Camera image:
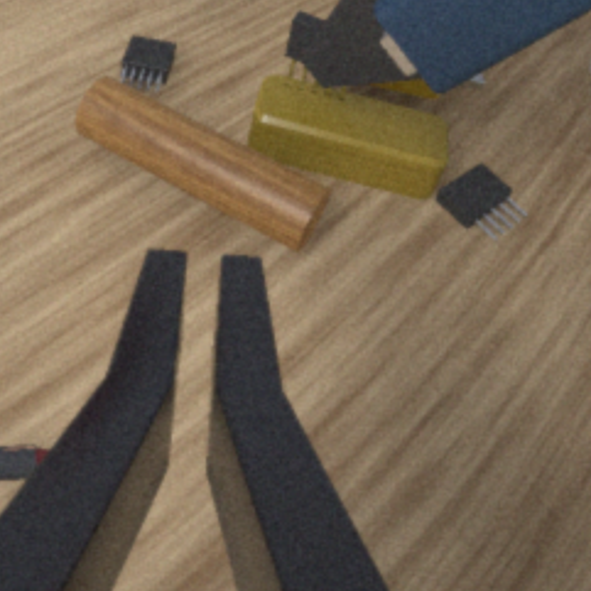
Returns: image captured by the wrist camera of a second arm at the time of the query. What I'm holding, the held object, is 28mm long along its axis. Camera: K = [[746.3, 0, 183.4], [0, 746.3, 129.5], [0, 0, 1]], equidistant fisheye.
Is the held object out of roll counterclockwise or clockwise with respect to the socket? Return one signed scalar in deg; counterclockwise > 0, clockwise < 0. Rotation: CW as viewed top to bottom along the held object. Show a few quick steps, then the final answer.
Across its bottom, its midline runs from [288, 75] to [342, 99]
Matched to the socket, that would run from [286, 80] to [344, 94]
So it's rolled about 14° clockwise
Final answer: -14
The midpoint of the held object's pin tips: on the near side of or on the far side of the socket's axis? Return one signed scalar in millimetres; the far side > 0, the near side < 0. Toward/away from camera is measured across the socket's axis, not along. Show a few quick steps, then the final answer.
Bottom at [315, 87], socket at [314, 91]
Gap along the axis ≈ 2.0 mm
Pushed straight in, it lands at [314, 91]
Its miss has a component of 0.0 px to the near side
Scale that way ≈ 1.7 px/mm
Offset = 0.0 / 1.7 = 0.0 mm
Final answer: 0.0
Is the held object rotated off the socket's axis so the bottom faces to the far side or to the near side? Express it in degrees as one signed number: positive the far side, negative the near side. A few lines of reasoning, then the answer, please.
If it were straight, the held object would be seen about 52° from end-on
It's seen about 49° from end-on
Its top leans 52 - 49 = 3° to the near side, so its bottom points to the far side
Final answer: 3
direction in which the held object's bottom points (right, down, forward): [-0.08, 0.69, 0.72]
